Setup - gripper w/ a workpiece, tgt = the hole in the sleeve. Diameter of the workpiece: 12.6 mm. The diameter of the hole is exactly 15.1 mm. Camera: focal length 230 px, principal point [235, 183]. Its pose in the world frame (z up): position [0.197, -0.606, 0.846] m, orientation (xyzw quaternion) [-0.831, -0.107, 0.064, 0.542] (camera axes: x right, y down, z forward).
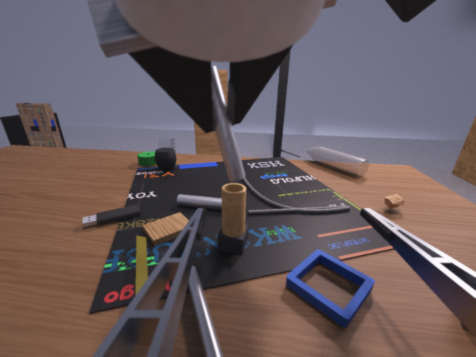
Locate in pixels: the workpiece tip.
[237, 177]
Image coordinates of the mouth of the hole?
[233, 187]
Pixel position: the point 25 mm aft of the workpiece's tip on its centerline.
[228, 145]
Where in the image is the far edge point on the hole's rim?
[233, 184]
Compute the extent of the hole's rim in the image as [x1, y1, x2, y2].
[224, 184, 243, 192]
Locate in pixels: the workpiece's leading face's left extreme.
[229, 179]
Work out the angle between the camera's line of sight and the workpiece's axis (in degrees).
72
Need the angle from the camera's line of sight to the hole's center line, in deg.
65
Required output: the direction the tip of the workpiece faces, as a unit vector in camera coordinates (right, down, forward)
[0.26, 0.91, 0.32]
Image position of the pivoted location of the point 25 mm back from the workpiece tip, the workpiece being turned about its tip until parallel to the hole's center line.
[237, 145]
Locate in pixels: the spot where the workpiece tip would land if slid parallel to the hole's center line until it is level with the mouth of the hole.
[237, 190]
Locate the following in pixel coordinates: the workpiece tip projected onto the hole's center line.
[233, 175]
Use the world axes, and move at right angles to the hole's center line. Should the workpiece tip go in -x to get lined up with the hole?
Yes
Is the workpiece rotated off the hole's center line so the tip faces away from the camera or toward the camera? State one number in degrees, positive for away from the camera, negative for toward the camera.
-4
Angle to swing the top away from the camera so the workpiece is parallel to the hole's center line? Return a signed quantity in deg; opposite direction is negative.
-4
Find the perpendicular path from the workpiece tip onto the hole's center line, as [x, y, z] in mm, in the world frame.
[-3.5, 3.6, 0.0]
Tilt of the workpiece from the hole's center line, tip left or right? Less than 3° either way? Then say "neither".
Right
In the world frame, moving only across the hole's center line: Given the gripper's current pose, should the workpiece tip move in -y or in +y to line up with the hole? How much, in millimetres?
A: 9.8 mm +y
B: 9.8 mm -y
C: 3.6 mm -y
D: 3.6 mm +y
D
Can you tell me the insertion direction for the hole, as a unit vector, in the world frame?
[0.00, 0.00, -1.00]
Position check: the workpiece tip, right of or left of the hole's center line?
Right
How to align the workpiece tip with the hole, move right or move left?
Left
